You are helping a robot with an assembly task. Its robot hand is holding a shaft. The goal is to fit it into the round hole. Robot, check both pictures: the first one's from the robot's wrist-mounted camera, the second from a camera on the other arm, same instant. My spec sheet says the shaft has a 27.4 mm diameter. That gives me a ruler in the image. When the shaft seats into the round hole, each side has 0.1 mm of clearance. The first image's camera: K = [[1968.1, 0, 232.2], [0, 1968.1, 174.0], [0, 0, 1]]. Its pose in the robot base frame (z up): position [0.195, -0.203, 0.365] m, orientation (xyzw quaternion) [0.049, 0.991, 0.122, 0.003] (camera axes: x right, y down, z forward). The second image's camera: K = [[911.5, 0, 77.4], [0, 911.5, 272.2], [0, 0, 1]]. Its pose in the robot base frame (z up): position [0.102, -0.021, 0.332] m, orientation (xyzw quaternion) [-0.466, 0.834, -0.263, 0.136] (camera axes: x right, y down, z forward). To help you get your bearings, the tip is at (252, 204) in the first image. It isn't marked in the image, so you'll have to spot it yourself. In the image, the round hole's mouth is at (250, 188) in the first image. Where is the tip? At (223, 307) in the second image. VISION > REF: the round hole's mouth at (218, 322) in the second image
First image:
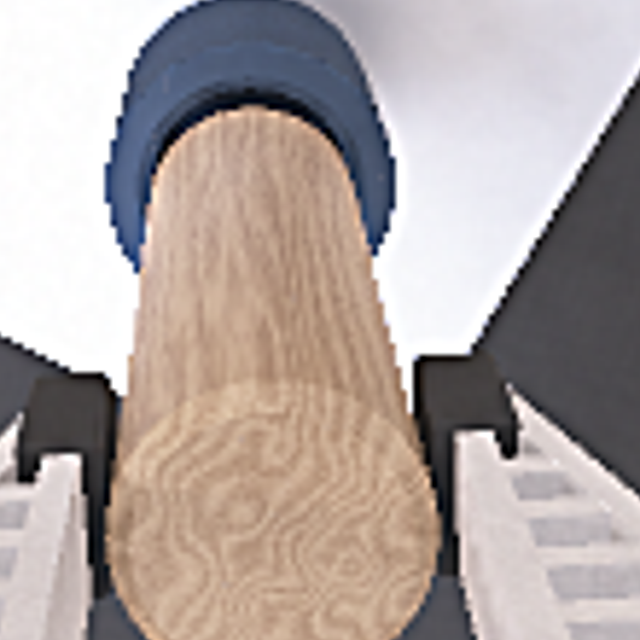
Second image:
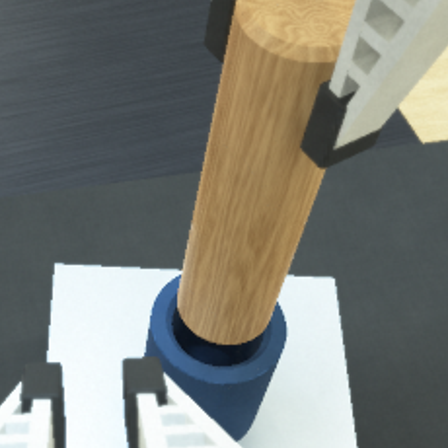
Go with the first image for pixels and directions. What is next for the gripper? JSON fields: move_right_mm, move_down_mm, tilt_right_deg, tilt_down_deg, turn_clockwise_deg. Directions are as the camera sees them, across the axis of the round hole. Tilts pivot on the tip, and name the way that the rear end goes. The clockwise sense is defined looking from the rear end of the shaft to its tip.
{"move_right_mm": -0.1, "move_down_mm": 0.0, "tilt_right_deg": 0, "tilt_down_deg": 0, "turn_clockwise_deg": 0}

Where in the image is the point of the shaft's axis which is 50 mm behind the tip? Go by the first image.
(259, 321)

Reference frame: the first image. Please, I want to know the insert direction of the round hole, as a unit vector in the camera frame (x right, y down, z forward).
[-0.01, -0.24, 0.97]

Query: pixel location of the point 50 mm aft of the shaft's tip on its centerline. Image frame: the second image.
(254, 198)

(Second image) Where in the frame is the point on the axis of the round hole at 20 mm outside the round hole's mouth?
(229, 285)

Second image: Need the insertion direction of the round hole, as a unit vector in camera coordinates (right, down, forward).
[-0.02, 0.57, 0.82]

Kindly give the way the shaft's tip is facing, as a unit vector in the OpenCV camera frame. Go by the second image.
[-0.02, 0.57, 0.82]

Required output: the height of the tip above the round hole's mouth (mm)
8.7 mm

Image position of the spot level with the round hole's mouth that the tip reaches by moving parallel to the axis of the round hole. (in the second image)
(218, 322)

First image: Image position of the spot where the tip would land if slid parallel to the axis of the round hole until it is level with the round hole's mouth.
(251, 188)
